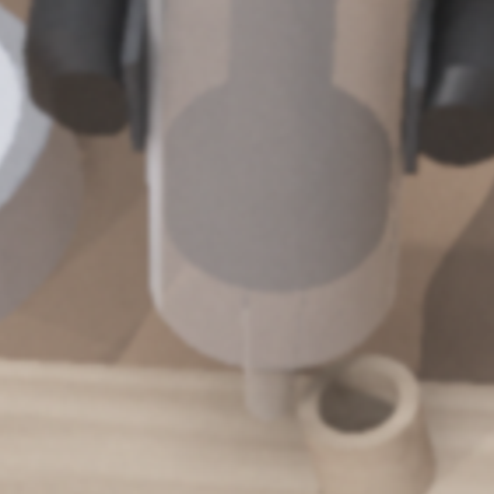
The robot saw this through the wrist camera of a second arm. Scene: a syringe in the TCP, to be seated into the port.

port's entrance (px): (358, 401)
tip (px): (270, 402)
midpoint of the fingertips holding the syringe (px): (274, 120)
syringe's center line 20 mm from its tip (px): (275, 240)
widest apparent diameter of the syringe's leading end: 46 px
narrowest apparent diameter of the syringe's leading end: 35 px
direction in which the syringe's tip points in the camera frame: [-0.14, 0.70, 0.70]
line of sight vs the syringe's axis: 39°
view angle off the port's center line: 41°
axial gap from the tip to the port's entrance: 1 mm
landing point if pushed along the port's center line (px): (271, 406)
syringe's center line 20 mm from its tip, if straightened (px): (223, 238)

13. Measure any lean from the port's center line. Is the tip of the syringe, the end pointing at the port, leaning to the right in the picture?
No

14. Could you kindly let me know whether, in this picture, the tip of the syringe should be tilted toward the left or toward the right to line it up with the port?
The tip should be tilted toward the right.

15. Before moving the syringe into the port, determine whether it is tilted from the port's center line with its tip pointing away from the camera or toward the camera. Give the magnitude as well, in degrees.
4° away

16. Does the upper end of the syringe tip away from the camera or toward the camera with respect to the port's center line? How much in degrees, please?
4° toward
